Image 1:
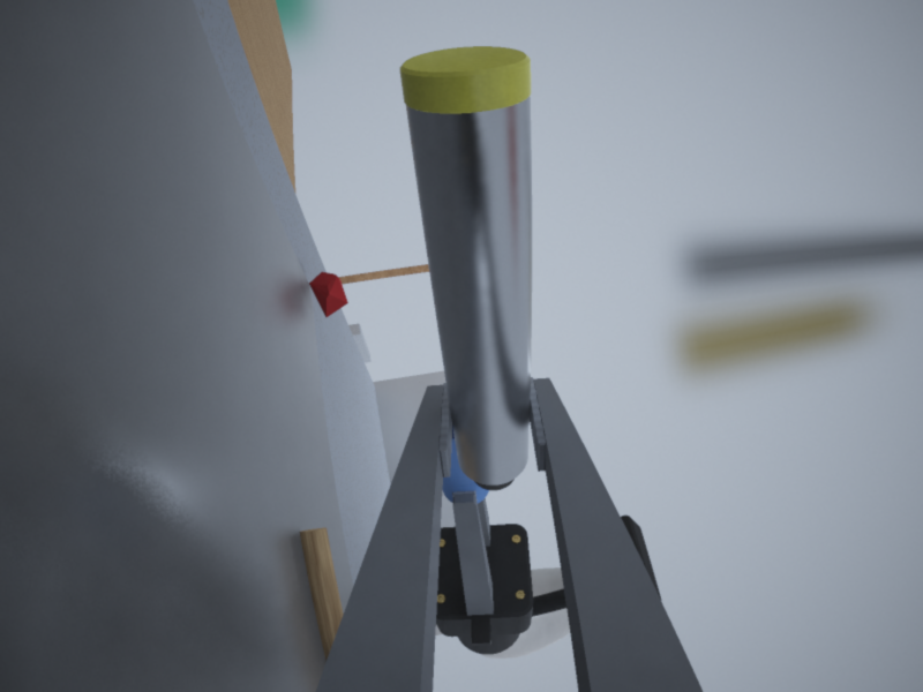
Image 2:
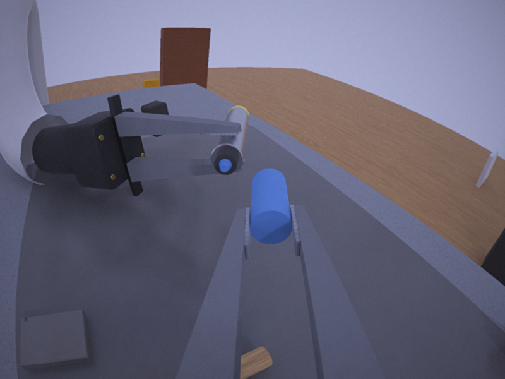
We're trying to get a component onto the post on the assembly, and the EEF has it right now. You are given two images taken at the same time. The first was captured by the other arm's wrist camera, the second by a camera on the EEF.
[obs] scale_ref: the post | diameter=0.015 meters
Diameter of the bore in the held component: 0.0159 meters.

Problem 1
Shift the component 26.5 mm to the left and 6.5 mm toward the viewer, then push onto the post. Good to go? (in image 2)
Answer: Yes. It's already straight, so go ahead.
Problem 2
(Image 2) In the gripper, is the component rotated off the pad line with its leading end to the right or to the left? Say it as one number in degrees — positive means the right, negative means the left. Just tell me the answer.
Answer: 1
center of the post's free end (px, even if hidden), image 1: [494, 480]
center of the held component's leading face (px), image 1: [458, 420]
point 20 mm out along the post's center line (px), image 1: [496, 511]
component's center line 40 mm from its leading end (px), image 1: [465, 482]
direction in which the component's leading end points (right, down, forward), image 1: [-0.07, -0.73, -0.68]
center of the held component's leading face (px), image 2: [269, 183]
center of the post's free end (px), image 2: [224, 168]
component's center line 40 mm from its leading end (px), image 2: [270, 224]
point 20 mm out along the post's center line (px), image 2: [219, 185]
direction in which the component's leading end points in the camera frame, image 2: [0.03, -0.50, 0.87]
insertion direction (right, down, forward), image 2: [0.02, -0.49, 0.87]
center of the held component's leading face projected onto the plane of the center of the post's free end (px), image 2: [269, 183]
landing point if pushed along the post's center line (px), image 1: [458, 419]
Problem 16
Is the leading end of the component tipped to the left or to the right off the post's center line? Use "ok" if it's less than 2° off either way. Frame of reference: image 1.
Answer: ok
